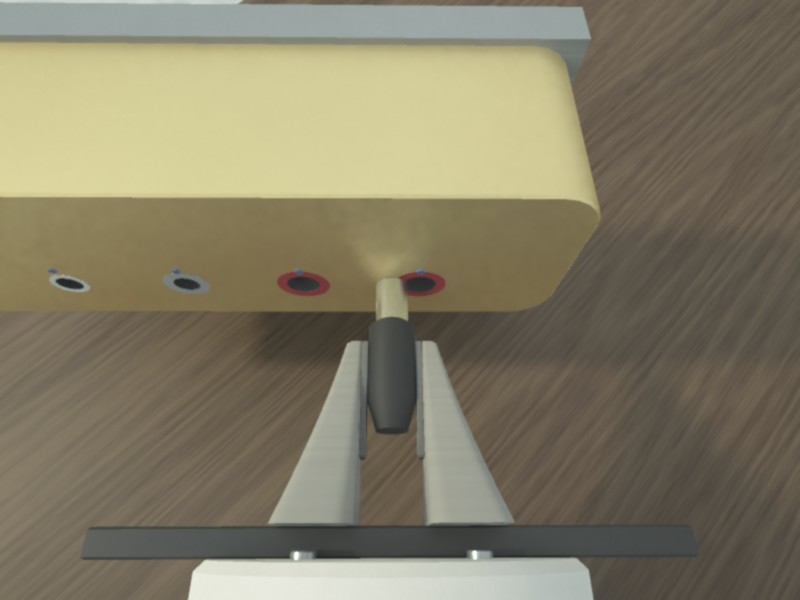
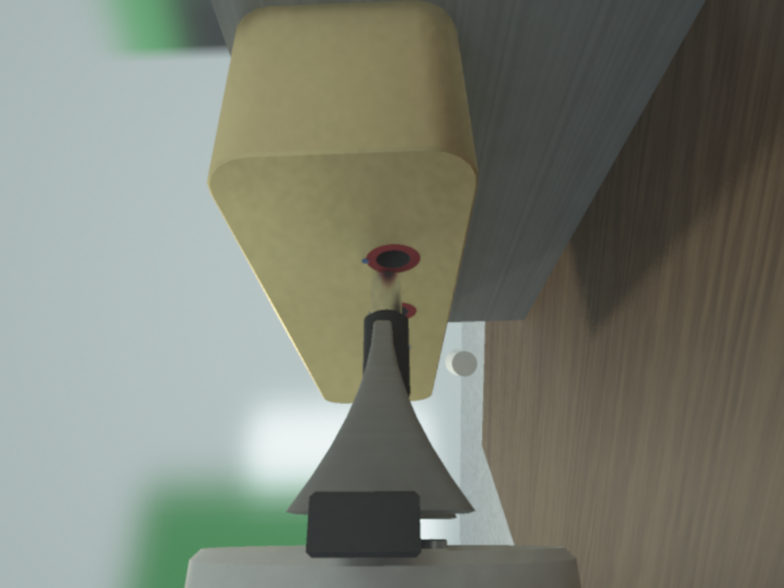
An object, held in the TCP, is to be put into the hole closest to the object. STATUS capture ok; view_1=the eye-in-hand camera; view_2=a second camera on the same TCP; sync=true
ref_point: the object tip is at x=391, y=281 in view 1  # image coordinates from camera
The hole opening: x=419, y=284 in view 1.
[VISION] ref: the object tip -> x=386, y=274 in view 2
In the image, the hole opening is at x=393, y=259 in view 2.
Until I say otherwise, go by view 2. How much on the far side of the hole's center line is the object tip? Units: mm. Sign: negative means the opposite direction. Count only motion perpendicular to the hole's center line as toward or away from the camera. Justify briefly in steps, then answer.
View 2: tip at x=386, y=274, hole at x=393, y=259
View 1: tip at x=391, y=281, hole at x=419, y=284
Let g be the gap along the axis, d the offset away from view 2's camera, and s the offset to the right in view 2
s ≈ -2.0 mm
In view 2 it looks 4.3 mm out along the axis: 0.85 g + 0.53 d + 0.01 s = 4.3
In view 1 it looks -7.6 mm across the axis (right is positive): -1.0 d - 0.07 s = -7.6
Solving: g = 0.3 mm, d = 7.7 mm
Answer: 7.7
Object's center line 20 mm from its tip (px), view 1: x=391, y=349
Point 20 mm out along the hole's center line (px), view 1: x=421, y=352
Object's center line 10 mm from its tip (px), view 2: x=386, y=307
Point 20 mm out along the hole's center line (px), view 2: x=395, y=328
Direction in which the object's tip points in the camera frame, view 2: [0.00, -0.89, 0.46]
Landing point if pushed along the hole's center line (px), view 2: x=386, y=274
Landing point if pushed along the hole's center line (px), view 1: x=391, y=280
